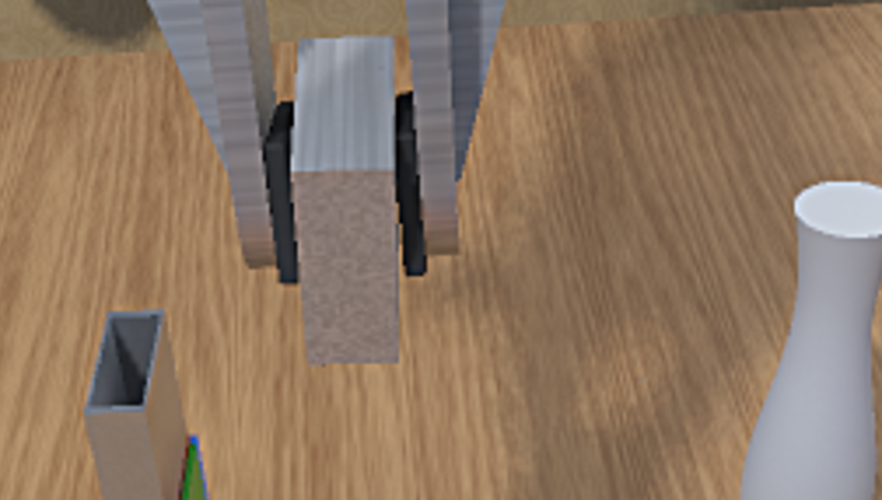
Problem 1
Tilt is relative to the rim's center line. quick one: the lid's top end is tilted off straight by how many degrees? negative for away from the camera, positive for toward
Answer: +8.0°

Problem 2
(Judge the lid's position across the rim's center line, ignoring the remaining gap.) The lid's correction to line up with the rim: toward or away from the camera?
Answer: Toward

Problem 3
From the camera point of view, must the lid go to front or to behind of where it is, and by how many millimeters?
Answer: To front, 2.7 mm

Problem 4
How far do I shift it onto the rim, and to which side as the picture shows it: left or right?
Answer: 27.2 mm to the left
